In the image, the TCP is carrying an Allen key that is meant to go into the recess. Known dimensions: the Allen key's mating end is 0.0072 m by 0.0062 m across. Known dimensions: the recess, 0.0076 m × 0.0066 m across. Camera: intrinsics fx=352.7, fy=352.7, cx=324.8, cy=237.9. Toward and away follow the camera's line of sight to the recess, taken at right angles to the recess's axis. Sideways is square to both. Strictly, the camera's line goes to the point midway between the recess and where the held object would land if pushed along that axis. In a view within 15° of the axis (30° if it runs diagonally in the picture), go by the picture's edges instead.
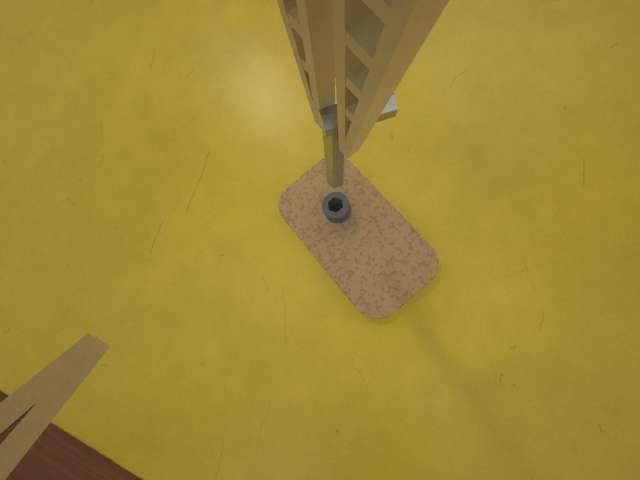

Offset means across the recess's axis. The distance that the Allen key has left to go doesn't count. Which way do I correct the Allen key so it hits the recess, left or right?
left
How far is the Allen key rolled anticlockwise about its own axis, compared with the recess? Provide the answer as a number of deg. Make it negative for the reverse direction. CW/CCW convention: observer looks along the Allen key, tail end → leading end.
-22
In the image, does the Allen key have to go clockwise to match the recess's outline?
No.
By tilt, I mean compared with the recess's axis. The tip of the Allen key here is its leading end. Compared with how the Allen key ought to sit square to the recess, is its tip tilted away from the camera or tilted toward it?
Away from the camera
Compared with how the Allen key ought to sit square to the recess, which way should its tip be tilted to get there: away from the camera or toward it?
Toward it
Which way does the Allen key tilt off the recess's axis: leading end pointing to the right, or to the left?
left
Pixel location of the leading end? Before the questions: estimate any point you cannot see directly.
(335, 180)
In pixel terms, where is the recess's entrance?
(335, 204)
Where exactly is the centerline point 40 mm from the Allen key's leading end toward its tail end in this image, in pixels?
(335, 128)
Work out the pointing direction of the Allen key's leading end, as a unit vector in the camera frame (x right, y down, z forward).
[0.03, 0.19, 0.98]
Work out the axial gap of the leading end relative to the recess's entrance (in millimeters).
28.0 mm
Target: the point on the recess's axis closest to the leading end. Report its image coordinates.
(324, 182)
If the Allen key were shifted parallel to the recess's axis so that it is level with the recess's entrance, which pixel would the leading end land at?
(344, 203)
